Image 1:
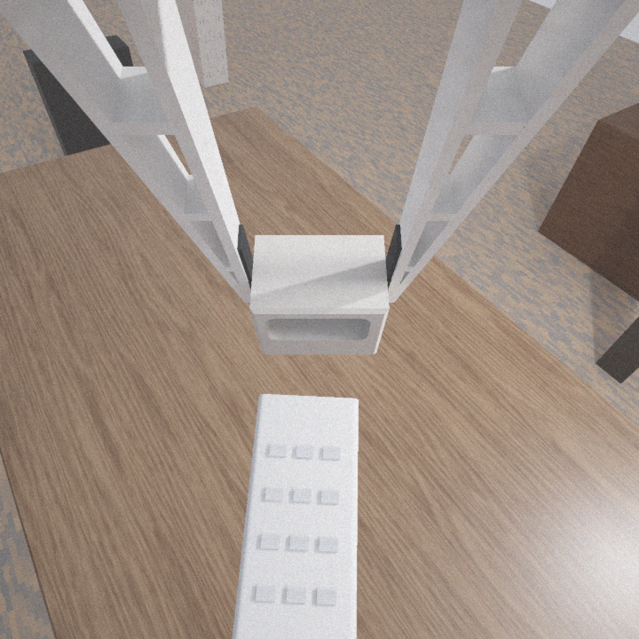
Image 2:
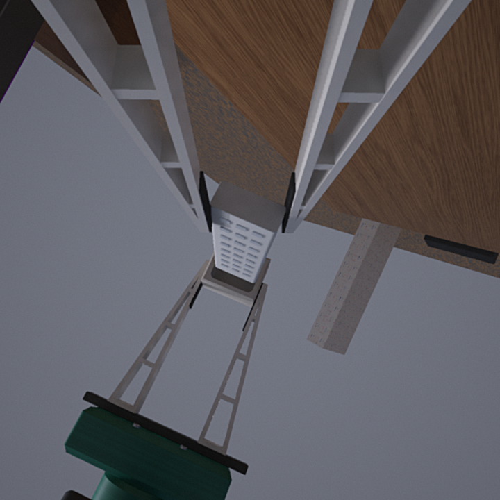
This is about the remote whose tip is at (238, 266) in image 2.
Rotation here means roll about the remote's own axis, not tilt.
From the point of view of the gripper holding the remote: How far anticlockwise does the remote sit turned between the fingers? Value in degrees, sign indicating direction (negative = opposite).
-22.6
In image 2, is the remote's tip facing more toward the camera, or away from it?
Away
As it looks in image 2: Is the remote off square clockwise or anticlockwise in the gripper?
Clockwise
